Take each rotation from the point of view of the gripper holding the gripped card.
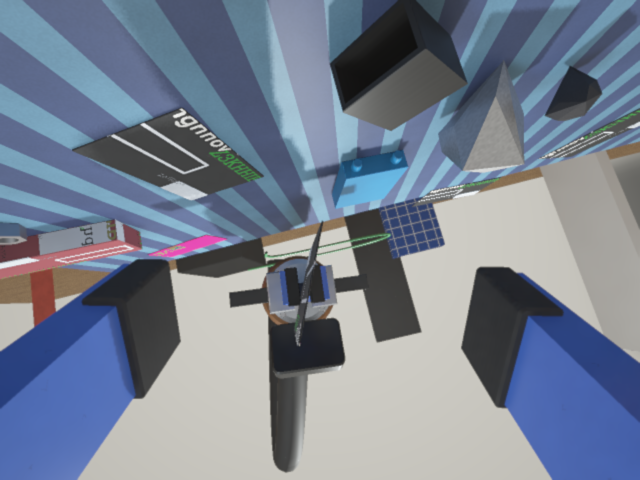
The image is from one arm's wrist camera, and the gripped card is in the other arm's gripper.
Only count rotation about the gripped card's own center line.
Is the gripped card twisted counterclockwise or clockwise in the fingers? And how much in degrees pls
counterclockwise, 18.5 deg
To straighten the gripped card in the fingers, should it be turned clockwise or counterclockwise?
clockwise
